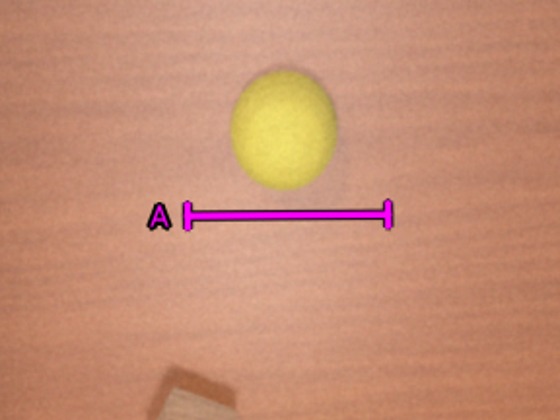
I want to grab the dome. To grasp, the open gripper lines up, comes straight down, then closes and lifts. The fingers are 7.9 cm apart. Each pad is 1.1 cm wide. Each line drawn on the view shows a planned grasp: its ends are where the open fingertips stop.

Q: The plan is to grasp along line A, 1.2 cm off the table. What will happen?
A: The fingers miss it, and close on air.
